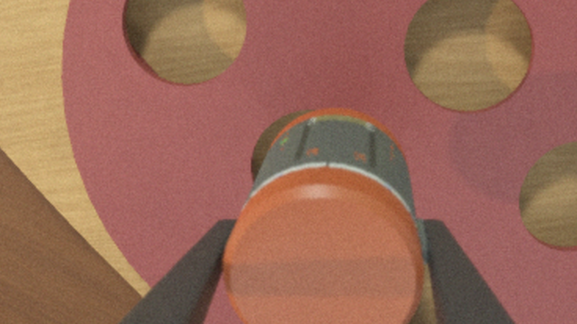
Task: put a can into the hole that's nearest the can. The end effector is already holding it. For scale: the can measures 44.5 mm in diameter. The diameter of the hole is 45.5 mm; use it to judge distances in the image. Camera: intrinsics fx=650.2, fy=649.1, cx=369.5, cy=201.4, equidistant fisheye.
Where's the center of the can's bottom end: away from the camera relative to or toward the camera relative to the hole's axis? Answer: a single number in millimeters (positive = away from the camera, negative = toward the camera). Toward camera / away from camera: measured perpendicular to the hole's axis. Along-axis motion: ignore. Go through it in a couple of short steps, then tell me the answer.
Leading end at (336, 175), hole at (312, 170)
Gap along the axis ≈ 32.3 mm
Pushed straight in, it lands at (340, 143)
Its miss has a component of 31.4 px toward the camera
Scale that way ≈ 2.63 px/mm
Offset = 31.4 / 2.63 = 11.9 mm
Answer: -11.9
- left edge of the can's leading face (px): (272, 163)
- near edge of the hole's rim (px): (324, 110)
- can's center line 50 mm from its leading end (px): (326, 250)
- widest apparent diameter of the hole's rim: 125 px
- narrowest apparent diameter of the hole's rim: 117 px
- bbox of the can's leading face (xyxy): [271, 112, 401, 234]
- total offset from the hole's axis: 14.4 mm
